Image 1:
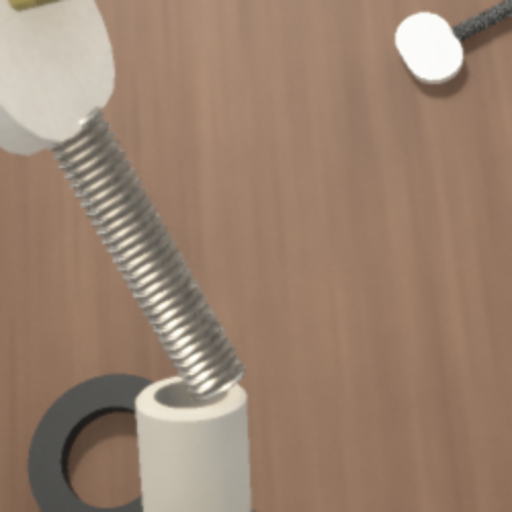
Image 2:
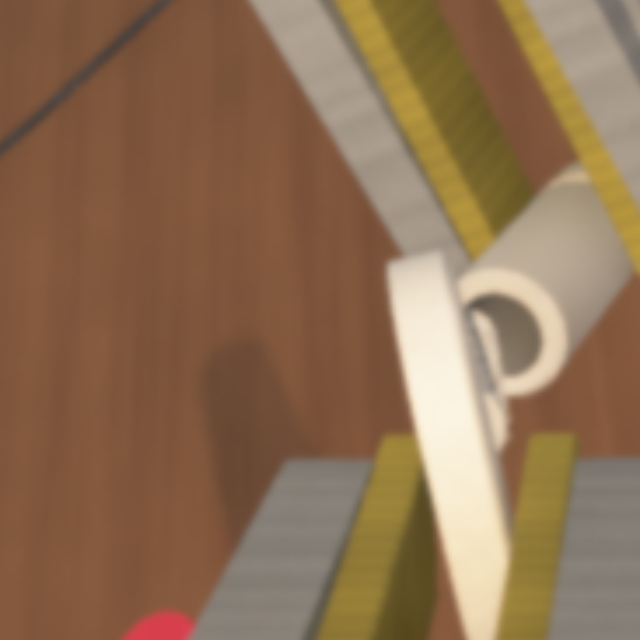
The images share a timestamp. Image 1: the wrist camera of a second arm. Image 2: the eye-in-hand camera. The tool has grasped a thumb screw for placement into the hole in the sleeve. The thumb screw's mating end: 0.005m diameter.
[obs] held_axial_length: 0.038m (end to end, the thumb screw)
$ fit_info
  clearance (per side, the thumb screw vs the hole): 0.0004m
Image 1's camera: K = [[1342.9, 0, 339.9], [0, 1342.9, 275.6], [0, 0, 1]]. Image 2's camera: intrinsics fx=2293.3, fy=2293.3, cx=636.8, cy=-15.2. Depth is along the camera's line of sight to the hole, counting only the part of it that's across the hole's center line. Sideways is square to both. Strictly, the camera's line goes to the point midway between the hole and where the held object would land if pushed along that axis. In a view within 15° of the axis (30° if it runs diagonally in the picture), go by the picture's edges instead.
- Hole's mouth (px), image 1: [191, 393]
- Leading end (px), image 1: [219, 383]
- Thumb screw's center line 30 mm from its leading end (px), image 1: [23, 38]
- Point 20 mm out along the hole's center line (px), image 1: [177, 144]
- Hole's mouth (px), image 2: [499, 335]
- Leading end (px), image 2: [459, 344]
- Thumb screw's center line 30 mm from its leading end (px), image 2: [465, 459]
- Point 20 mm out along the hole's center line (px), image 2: [378, 477]
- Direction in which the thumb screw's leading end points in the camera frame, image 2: [-0.09, -0.04, 1.00]
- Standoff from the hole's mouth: 0.0011 m
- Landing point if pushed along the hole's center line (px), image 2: [465, 337]
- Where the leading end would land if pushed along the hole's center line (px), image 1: [219, 396]

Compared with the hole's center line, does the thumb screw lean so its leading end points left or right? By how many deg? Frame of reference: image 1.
Right, 25°

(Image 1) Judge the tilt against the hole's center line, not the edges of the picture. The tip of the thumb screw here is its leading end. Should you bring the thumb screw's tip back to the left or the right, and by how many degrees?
The left, 25°

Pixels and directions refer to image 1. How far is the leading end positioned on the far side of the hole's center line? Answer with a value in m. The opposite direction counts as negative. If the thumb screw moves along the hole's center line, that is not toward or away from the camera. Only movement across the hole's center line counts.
-0.0009

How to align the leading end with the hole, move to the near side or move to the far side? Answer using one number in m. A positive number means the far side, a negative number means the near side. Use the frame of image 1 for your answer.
0.0009
